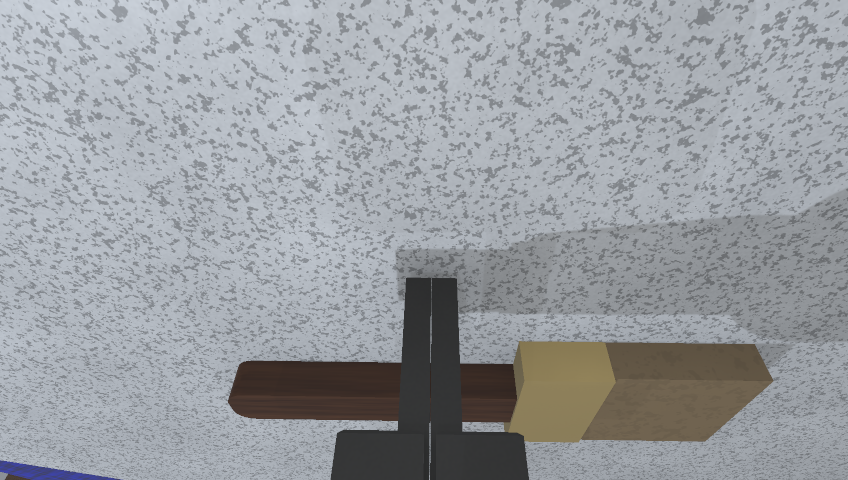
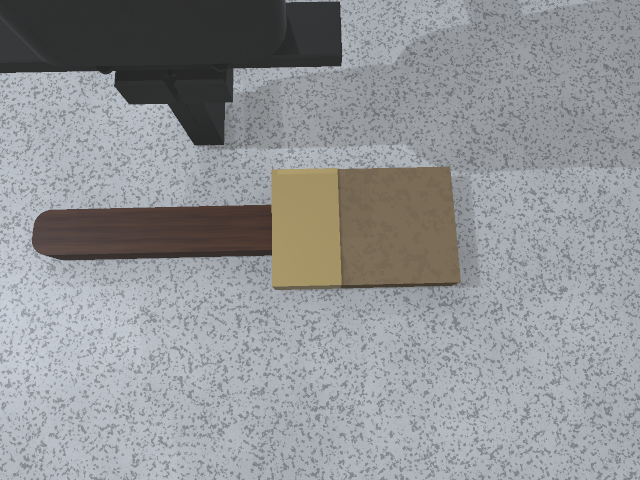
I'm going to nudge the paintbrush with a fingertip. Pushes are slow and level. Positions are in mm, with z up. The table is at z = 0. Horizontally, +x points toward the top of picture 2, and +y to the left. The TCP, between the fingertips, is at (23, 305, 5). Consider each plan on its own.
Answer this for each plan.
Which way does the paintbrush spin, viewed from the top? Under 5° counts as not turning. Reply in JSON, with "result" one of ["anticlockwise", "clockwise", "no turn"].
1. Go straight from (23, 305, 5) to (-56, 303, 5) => {"result": "anticlockwise"}
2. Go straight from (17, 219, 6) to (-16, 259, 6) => {"result": "clockwise"}
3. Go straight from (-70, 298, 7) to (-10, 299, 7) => {"result": "clockwise"}
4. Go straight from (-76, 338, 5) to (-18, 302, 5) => {"result": "clockwise"}
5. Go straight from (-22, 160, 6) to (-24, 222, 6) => {"result": "no turn"}
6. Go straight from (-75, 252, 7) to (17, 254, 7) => {"result": "anticlockwise"}
